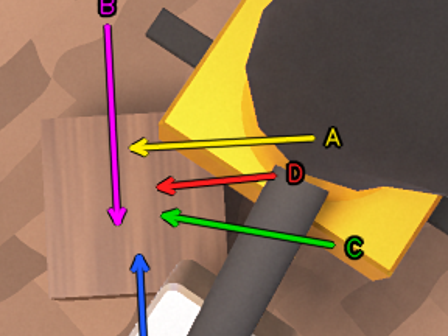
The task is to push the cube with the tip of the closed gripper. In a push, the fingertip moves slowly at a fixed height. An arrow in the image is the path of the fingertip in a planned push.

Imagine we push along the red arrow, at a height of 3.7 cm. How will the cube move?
It slides, and turns counterclockwise by about 15° (seen from above).

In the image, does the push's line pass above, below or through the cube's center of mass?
Above it

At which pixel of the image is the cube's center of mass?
[136, 210]

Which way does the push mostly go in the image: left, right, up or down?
left

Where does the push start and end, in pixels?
From [273, 175] to [159, 187]
